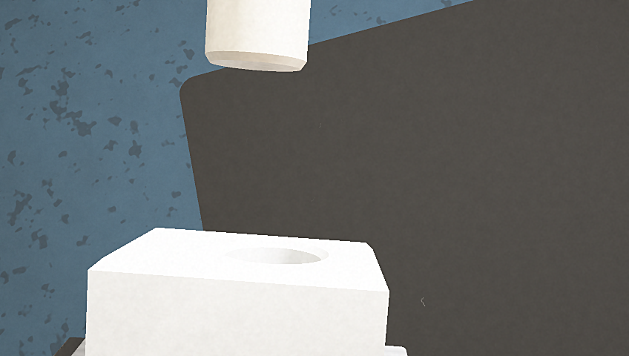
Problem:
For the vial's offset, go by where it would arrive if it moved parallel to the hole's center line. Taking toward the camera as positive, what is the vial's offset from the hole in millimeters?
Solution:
4 mm
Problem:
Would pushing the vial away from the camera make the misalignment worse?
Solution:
No
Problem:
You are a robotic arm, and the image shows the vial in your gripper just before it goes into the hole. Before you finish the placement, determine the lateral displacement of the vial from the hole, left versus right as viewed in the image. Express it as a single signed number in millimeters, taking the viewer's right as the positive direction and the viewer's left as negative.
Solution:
-4 mm
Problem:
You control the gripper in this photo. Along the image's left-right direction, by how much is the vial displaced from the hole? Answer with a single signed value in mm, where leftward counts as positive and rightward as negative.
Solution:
+4 mm
